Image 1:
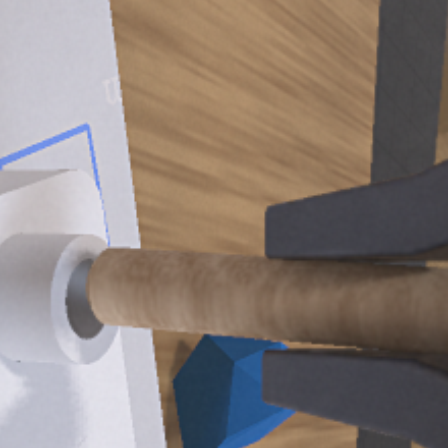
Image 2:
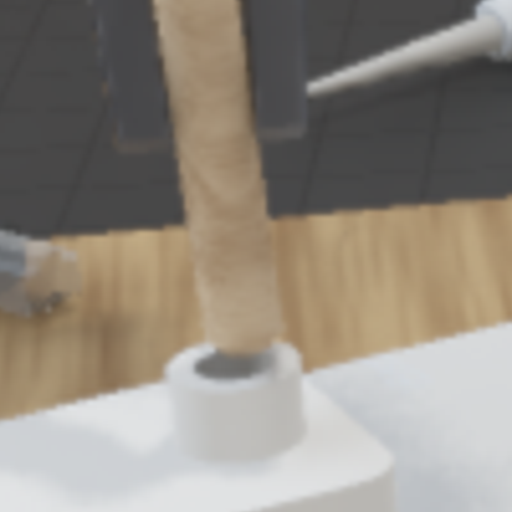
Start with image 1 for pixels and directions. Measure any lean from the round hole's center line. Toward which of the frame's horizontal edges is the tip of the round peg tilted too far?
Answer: Toward the top edge
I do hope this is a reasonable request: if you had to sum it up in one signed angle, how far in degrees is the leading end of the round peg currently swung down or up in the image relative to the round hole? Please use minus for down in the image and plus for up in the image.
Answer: +2°
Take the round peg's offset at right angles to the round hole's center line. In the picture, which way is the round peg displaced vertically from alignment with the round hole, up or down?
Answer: Up
